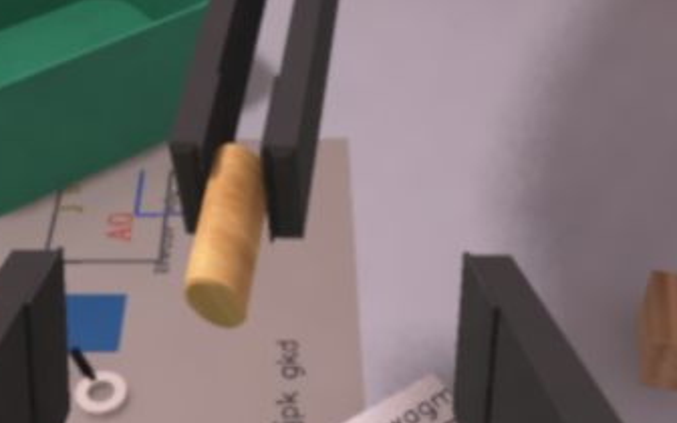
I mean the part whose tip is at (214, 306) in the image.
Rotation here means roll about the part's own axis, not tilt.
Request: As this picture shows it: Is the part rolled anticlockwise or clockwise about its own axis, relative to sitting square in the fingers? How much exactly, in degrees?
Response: Anticlockwise, 25°

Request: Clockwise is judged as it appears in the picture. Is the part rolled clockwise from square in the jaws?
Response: No

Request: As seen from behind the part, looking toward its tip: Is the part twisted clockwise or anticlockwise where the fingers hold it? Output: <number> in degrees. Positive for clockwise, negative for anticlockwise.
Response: 25
